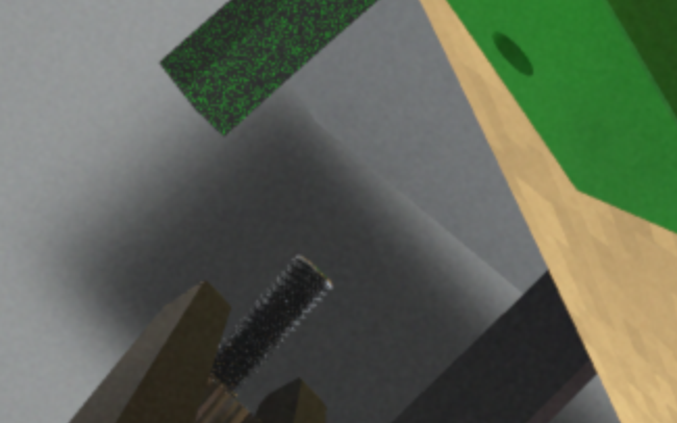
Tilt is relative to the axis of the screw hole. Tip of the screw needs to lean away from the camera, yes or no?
No
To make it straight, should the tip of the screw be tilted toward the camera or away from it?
The tip should be tilted 4° toward the camera.
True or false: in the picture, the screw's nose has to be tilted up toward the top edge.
False
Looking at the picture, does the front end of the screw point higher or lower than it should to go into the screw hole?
higher
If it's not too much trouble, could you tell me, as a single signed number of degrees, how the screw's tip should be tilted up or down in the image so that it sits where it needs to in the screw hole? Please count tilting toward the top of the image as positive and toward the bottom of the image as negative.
-5°
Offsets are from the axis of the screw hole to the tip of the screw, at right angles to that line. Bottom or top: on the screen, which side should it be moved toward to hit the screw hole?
top
